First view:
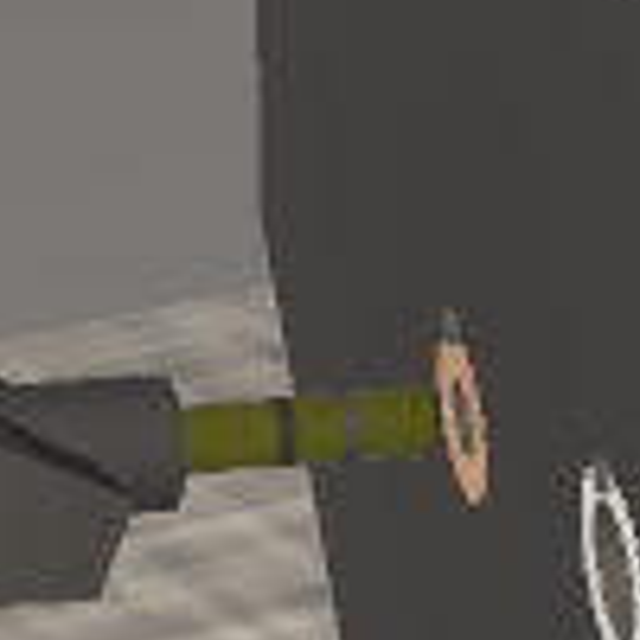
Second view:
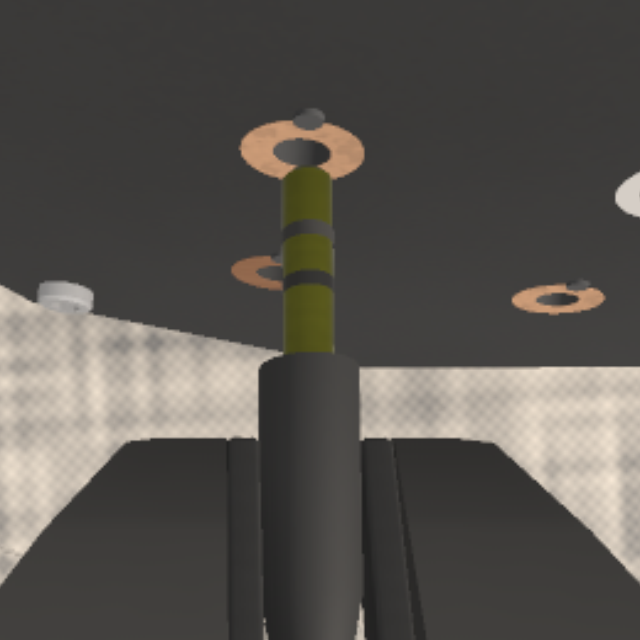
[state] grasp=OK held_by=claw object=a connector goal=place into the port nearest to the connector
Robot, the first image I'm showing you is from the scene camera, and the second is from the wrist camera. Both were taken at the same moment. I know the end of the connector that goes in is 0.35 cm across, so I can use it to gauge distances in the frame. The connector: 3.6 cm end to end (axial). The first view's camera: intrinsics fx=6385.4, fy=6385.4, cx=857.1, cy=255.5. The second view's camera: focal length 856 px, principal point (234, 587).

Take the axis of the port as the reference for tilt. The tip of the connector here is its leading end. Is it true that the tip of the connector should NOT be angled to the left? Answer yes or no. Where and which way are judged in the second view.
yes
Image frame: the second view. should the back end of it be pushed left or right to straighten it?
left
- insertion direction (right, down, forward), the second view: [0.09, -1.00, -0.03]
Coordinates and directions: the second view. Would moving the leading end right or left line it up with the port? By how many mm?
left, 0.5 mm
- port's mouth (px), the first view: (462, 418)
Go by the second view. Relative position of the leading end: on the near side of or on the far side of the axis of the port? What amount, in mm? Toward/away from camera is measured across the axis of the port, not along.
near side, 0.3 mm
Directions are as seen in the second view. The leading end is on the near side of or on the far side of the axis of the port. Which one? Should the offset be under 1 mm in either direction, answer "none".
none
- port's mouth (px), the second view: (302, 152)
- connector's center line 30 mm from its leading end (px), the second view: (311, 602)
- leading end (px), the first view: (433, 419)
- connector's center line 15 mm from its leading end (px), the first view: (147, 443)
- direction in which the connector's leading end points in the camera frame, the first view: [0.92, -0.07, 0.39]
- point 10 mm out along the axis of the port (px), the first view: (270, 451)
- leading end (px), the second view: (306, 174)
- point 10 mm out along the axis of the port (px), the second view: (289, 295)
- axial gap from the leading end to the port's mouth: 1.6 mm
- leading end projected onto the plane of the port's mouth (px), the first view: (464, 414)
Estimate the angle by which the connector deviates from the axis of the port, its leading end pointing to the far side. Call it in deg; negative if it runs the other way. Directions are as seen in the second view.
6
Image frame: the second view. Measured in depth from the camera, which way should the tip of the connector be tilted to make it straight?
Toward the camera
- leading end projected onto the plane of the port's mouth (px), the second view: (308, 151)
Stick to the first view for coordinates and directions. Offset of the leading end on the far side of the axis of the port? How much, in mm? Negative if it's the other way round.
-0.5
